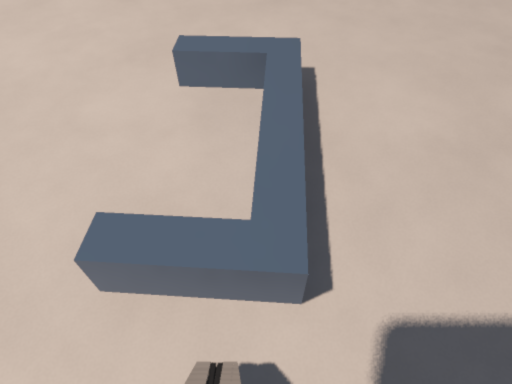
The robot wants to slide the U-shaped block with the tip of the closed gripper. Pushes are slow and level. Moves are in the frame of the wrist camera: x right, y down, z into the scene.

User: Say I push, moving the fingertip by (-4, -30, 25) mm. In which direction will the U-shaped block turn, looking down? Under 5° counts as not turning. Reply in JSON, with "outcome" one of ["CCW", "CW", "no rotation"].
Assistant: {"outcome": "no rotation"}

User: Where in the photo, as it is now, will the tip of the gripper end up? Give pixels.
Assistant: (214, 236)
